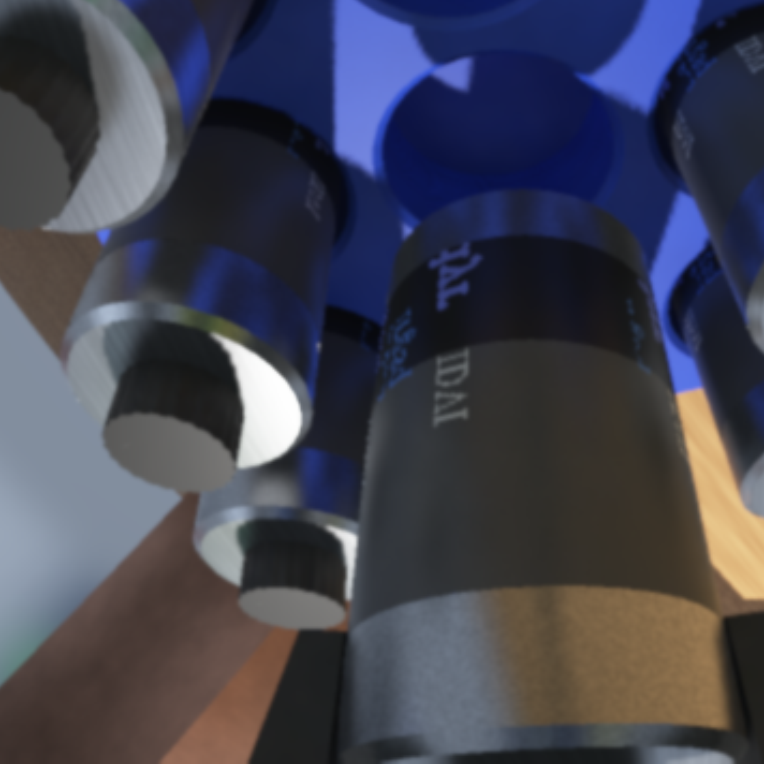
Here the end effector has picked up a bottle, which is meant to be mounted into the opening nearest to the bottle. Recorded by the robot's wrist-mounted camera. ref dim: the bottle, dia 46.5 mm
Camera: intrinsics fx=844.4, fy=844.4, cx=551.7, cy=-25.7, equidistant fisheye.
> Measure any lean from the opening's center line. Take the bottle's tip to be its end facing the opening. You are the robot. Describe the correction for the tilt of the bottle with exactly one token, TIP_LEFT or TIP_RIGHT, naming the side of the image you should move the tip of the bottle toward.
TIP_LEFT
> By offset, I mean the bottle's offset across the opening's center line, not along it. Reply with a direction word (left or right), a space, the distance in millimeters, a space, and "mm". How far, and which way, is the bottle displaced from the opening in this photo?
right 0.9 mm
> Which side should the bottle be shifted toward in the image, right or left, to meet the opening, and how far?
Left, 0.9 mm
